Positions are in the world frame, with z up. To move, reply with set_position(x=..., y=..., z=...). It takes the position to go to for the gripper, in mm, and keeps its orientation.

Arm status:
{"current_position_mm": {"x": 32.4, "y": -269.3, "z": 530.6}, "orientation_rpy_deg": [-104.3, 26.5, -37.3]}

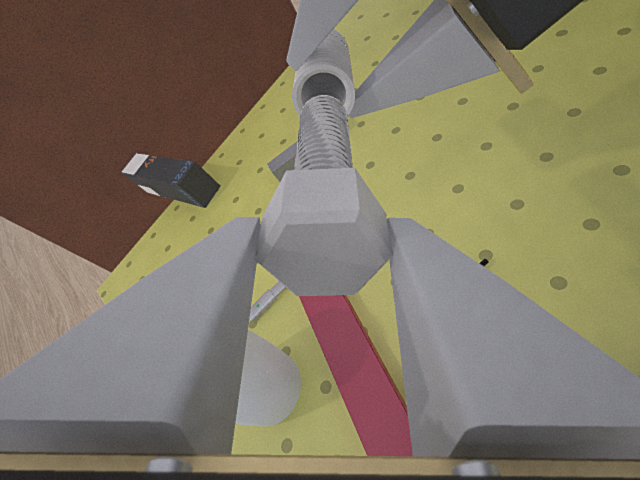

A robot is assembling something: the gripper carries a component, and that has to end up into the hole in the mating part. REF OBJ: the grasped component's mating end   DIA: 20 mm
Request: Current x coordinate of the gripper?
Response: 32.4 mm
